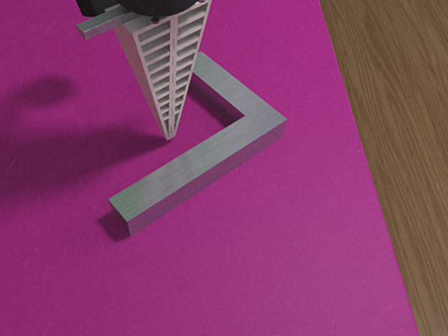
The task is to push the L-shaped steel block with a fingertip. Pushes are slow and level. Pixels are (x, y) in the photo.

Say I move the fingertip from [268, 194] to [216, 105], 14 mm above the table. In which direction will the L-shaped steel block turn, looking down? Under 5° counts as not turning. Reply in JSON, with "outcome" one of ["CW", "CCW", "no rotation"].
{"outcome": "CCW"}
